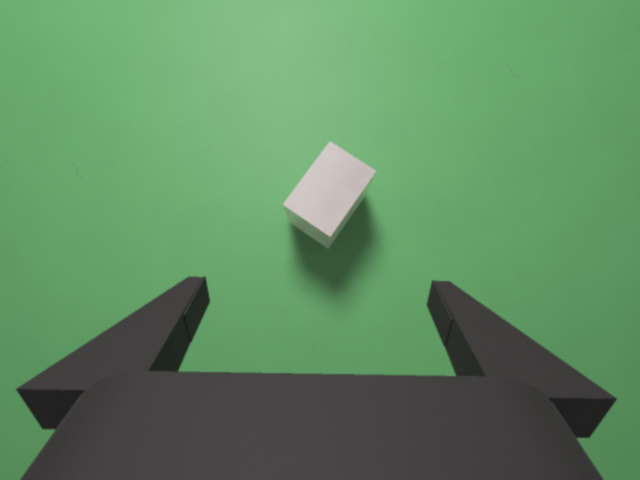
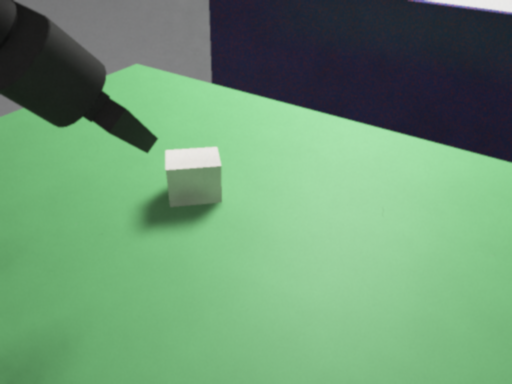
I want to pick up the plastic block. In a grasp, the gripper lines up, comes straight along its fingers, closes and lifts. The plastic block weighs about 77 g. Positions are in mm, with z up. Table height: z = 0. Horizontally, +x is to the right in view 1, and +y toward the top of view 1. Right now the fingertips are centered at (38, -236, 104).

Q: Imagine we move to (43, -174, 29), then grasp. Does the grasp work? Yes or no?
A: Yes
